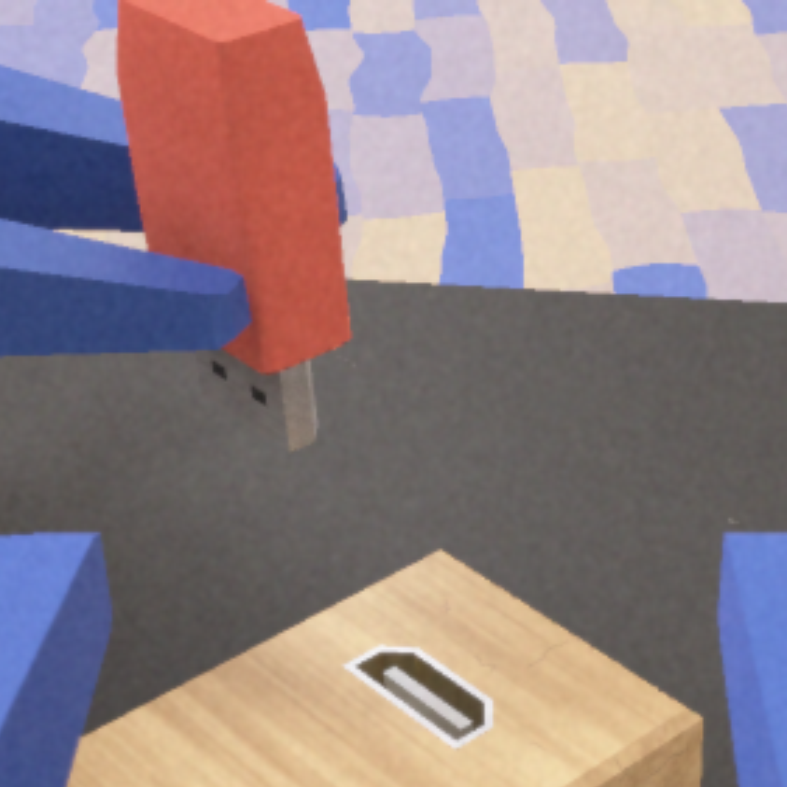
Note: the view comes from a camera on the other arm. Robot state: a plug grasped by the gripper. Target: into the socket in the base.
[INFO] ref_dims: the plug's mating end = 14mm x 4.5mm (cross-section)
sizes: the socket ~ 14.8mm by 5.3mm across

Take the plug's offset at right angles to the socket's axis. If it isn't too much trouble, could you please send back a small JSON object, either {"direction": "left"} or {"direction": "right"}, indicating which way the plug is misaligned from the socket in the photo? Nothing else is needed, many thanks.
{"direction": "left"}
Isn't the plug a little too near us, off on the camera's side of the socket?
No
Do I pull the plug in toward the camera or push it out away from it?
Pull it in toward the camera, 15.9 mm.
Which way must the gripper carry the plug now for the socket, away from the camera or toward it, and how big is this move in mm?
Toward the camera, 15.9 mm.
